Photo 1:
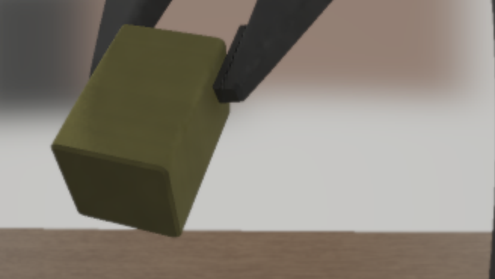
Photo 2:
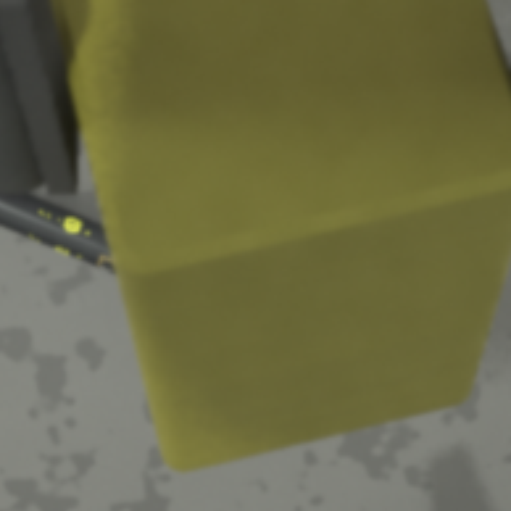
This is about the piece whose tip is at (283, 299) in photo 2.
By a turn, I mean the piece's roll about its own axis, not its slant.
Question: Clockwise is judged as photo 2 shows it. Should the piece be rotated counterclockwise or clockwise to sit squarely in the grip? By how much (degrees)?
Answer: 15° clockwise

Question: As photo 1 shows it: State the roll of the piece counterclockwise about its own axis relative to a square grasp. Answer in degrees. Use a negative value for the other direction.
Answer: -15
